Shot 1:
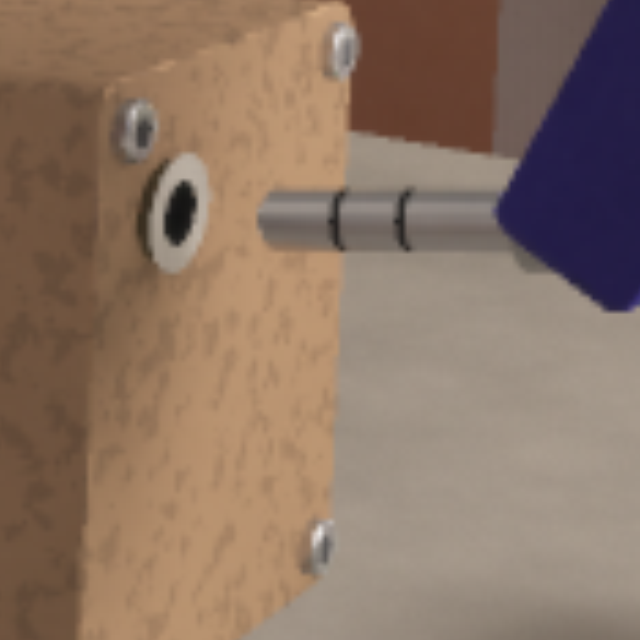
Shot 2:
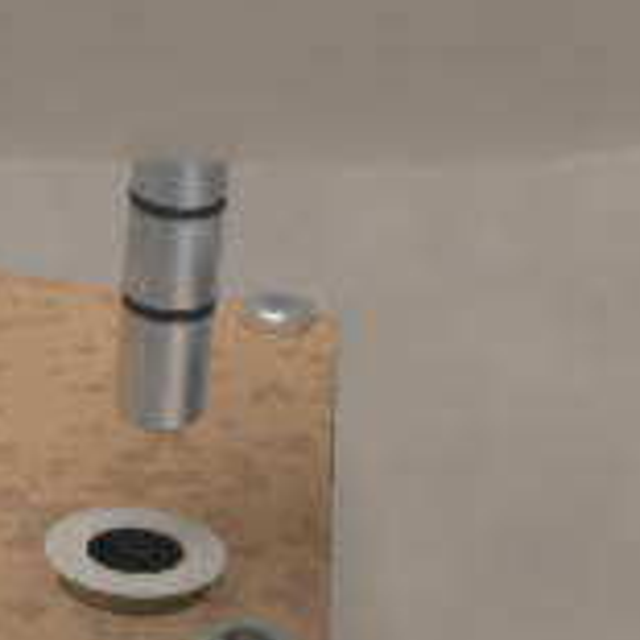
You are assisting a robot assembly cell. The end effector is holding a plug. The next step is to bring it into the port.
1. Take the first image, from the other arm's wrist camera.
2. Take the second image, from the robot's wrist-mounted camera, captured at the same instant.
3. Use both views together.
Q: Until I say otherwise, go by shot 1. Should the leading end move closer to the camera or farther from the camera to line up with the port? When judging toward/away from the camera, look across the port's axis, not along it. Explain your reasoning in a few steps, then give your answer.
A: Shot 1: leading end at (267, 219), port at (179, 213)
Shot 2: leading end at (158, 415), port at (135, 550)
Let g be the gap along the axis, d the offset away from shot 1's camera, and s the offset downward in shot 1
s ≈ -0.8 mm
In shot 1 it looks 9.1 mm out along the axis: 0.89 g + 0.46 d = 9.1
In shot 2 it looks 0.8 mm across the axis (right is positive): -0.94 d + 0.34 s = 0.8
Solving: g = 10.8 mm, d = -1.1 mm
Final answer: Farther
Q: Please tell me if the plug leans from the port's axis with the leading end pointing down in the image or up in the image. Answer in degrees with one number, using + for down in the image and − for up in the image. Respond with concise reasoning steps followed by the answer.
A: Leading end at (267, 219)
20 mm back along its center line: (439, 220)
If it were straight, that would be at (441, 248)
The difference has a component of 26.4 px up in the image
At about 10.01 px/mm, that's 26.4 / 10.01 = 2.6 mm
Its back end leans asin(2.6 / 20) = 7° that way, so its leading end points down in the image
Final answer: 7
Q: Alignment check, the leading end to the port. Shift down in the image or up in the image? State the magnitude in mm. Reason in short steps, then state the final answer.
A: Leading end at (267, 219), port at (179, 213)
Gap along the axis ≈ 10.8 mm
Pushed straight in, it lands at (176, 204)
Its miss has a component of 7.6 px up in the image
Scale that way ≈ 9.64 px/mm
Offset = 7.6 / 9.64 = 0.8 mm
Final answer: 0.8 mm down
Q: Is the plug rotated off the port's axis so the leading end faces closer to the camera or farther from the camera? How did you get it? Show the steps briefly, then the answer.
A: If it were straight, the plug would be seen about 64° from end-on
It's seen about 61° from end-on
Its back end leans 64 - 61 = 3° closer to the camera, so its leading end points farther from the camera
Final answer: Farther
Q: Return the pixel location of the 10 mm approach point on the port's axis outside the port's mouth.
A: (263, 226)
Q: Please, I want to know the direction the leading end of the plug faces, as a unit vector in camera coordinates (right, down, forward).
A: [-0.91, 0.07, 0.40]
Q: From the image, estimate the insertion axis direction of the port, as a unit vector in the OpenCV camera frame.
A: [-0.92, -0.07, 0.39]
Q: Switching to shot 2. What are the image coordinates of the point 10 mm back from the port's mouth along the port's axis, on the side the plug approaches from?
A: (146, 418)
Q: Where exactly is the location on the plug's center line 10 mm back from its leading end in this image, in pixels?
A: (169, 286)
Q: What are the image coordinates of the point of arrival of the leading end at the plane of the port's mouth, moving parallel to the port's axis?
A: (146, 559)
